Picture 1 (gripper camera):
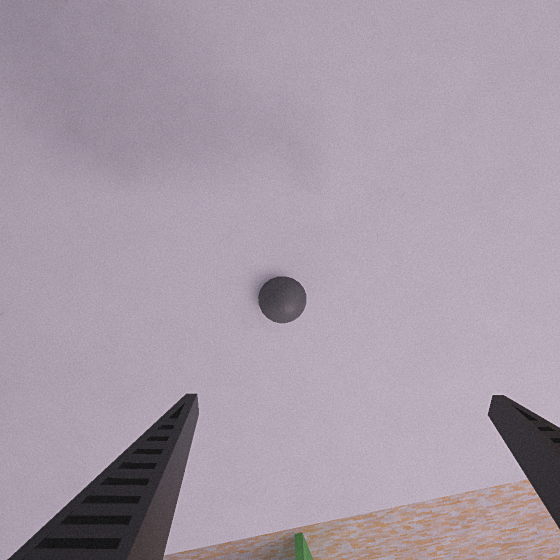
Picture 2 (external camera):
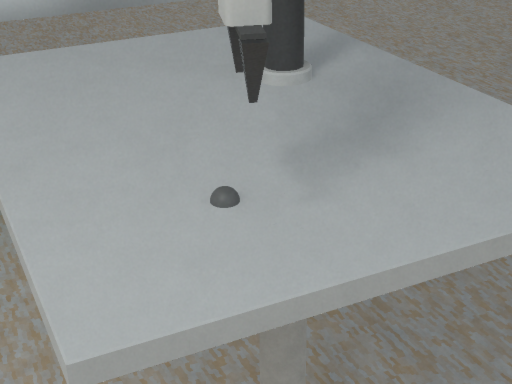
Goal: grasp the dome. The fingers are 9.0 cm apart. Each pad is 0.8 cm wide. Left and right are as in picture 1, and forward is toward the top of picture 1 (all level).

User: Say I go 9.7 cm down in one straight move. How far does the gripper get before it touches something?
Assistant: All the way
